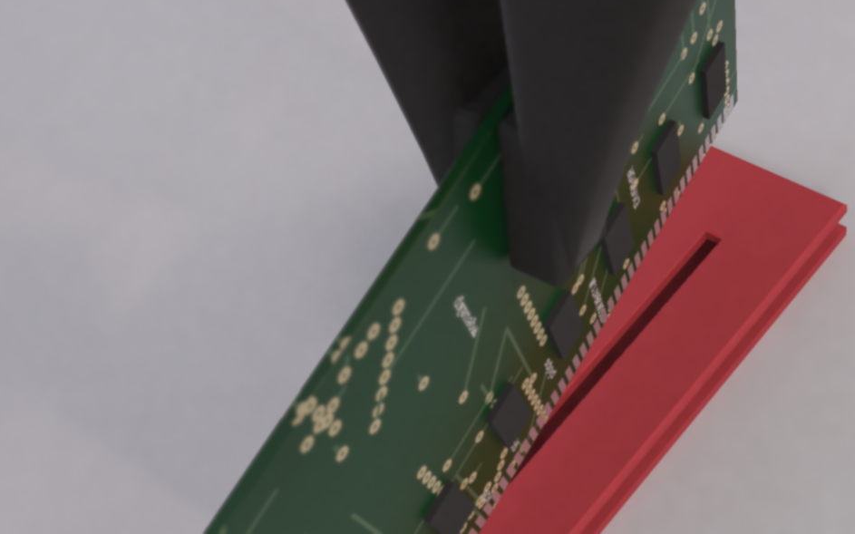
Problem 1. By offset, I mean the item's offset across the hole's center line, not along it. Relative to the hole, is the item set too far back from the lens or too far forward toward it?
Too far back from the lens, 9 mm.
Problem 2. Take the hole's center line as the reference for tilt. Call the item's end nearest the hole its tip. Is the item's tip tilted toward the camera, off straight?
No.
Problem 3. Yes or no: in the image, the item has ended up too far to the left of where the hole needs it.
No
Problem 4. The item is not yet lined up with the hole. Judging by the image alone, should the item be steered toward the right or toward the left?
Toward the left
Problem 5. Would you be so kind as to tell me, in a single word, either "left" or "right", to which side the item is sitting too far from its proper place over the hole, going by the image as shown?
right
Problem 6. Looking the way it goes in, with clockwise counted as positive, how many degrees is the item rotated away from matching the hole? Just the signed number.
-9
